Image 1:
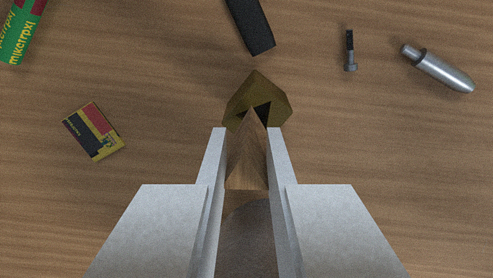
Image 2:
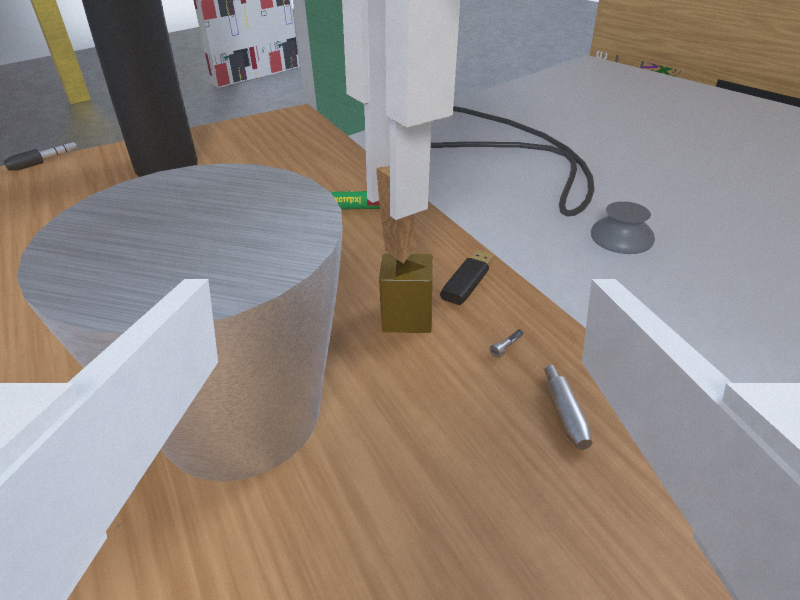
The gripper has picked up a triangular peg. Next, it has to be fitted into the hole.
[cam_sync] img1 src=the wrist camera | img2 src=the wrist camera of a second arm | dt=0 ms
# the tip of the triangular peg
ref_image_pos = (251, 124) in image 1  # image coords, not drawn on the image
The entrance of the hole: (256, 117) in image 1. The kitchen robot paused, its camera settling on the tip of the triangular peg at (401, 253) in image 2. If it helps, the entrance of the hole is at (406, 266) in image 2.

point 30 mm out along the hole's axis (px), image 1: (257, 141)
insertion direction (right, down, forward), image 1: [0.02, -0.37, 0.93]
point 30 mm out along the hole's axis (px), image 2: (405, 216)
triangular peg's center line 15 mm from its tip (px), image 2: (398, 228)
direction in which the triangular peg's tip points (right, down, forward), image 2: [0.09, 0.78, 0.62]
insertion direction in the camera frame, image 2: [0.02, 0.78, 0.62]
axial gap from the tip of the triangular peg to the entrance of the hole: 7.2 mm
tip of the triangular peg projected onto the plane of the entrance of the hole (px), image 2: (401, 264)
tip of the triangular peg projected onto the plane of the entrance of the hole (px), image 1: (251, 119)
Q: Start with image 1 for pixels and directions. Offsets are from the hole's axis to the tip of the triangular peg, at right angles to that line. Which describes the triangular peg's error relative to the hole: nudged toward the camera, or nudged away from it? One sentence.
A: It's nudged away from the camera.
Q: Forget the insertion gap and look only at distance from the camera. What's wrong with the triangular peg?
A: Too far from the camera.
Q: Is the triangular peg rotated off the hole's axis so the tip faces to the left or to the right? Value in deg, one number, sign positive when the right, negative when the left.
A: +2
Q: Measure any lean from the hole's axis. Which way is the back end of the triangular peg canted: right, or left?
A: It's canted left.
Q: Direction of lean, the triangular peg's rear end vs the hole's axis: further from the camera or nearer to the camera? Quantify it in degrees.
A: further, 3°
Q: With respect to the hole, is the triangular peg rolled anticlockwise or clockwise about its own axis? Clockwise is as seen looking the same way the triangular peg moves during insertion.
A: anticlockwise
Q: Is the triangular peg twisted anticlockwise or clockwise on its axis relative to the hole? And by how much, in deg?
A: anticlockwise, 38°
